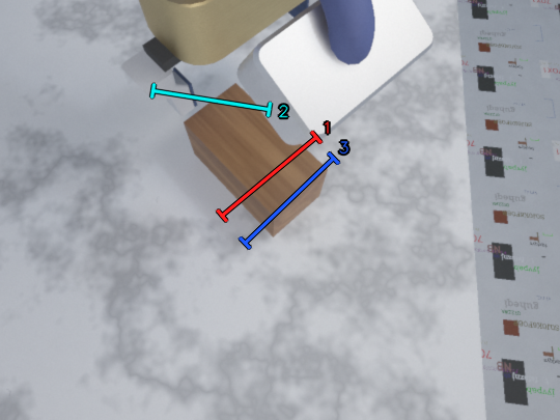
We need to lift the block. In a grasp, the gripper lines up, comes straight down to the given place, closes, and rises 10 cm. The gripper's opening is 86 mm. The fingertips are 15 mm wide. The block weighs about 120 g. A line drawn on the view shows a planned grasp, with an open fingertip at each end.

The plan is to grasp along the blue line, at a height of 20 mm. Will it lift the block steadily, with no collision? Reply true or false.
true
